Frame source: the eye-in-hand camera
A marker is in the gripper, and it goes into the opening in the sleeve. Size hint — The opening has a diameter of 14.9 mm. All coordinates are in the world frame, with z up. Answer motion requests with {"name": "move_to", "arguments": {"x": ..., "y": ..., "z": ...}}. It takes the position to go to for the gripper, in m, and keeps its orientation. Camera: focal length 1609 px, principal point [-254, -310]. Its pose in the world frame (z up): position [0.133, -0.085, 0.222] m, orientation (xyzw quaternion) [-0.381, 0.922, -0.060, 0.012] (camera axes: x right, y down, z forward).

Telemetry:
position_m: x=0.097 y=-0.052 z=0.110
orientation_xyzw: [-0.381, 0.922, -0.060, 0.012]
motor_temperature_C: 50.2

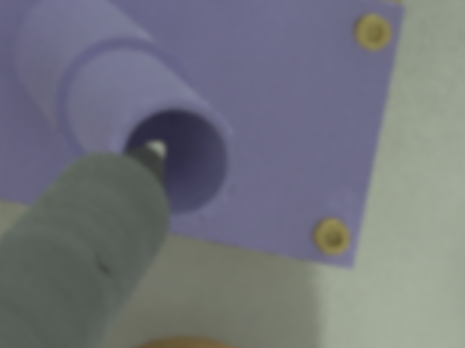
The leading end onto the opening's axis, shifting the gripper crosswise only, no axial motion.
{"name": "move_to", "arguments": {"x": 0.092, "y": -0.052, "z": 0.110}}
